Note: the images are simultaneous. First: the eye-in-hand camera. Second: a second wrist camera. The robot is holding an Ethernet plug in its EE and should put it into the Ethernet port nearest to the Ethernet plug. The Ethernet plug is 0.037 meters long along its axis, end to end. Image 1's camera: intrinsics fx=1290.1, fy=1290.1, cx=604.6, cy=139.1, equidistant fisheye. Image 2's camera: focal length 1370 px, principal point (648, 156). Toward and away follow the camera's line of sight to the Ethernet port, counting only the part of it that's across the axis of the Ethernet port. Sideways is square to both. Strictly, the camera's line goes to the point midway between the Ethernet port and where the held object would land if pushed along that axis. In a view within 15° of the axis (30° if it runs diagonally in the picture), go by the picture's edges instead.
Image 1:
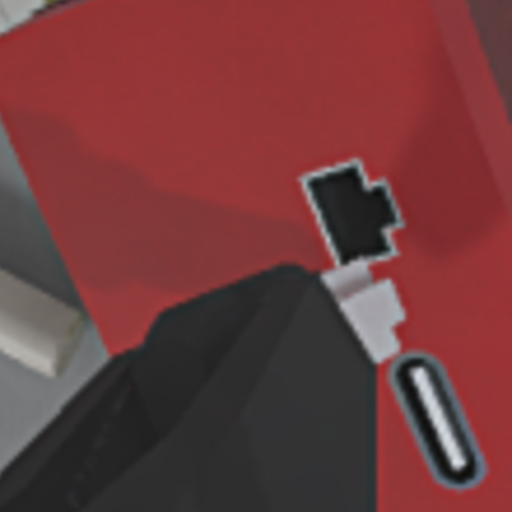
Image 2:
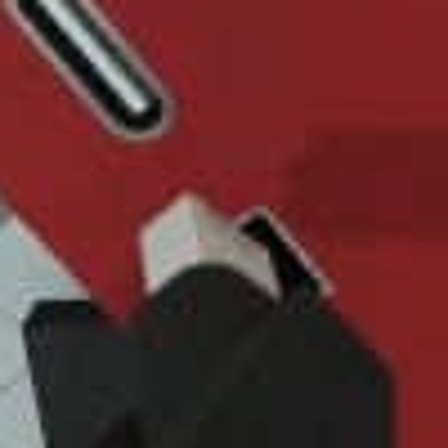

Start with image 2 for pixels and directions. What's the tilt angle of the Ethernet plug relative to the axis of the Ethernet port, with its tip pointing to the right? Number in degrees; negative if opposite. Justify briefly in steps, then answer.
Tip at (205, 241)
10 mm back along its center line: (217, 298)
If it were straight, that would be at (185, 290)
The difference has a component of 32.7 px to the right
At about 10.5 px/mm, that's 32.7 / 10.5 = 3.1 mm
Its rear end leans asin(3.1 / 10) = 18° that way, so its tip points to the left
Answer: -18

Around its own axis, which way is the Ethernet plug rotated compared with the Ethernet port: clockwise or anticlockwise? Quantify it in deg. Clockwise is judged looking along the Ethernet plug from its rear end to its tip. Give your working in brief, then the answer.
Across its tip, its midline runs from (173, 267) to (236, 214)
Matched to the Ethernet port, that would run from (170, 264) to (239, 217)
So it's rolled about 6° anticlockwise
Answer: anticlockwise, 6°

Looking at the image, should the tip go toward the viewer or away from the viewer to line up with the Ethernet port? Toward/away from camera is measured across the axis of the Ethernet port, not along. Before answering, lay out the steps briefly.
Image 2: tip at (205, 241), Ethernet port at (269, 265)
Image 1: tip at (360, 311), Ethernet port at (348, 216)
Let g be the gap along the axis, d the offset away from image 2's camera, and s the offset to the right in image 2
s ≈ -7.2 mm
In image 2 it looks -0.7 mm out along the axis: 0.52 g + 0.85 d + 0.04 s = -0.7
In image 1 it looks 8.8 mm out along the axis: 0.45 g - 0.89 d - 0.02 s = 8.8
Solving: g = 8.3 mm, d = -5.5 mm
Answer: away

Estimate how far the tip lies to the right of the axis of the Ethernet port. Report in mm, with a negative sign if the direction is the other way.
-7.2
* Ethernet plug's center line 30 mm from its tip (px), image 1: (219, 383)
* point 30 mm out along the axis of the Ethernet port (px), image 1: (278, 328)
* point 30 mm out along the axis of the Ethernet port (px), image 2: (220, 427)
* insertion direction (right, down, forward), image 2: [-0.09, -0.44, 0.90]
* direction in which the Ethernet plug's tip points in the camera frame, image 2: [-0.37, -0.53, 0.77]
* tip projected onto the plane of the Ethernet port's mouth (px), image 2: (219, 204)
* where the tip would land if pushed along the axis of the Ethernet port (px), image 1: (375, 282)
